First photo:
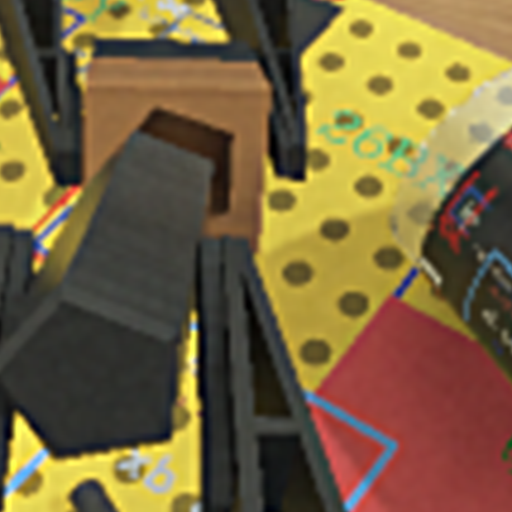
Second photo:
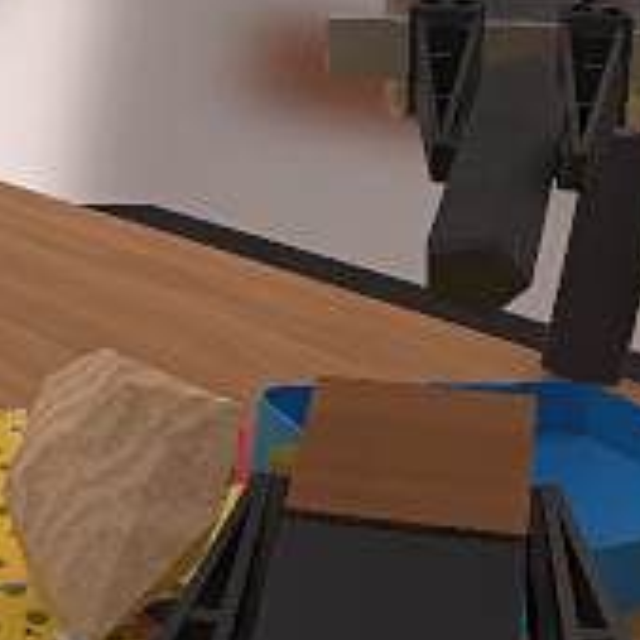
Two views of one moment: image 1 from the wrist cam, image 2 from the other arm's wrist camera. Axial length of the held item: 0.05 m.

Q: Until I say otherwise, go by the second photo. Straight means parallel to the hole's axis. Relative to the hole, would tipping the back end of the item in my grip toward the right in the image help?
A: No
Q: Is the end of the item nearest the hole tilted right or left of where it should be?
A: left
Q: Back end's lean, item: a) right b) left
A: a
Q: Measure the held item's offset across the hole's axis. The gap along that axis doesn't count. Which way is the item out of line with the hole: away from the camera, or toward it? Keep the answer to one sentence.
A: It is out of line toward the camera.
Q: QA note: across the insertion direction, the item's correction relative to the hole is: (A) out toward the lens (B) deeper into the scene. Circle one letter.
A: B
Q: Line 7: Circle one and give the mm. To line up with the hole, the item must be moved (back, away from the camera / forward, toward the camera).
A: Back, away from the camera, 5 mm
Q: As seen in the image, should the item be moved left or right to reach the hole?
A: Left
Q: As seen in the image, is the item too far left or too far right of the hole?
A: Too far right
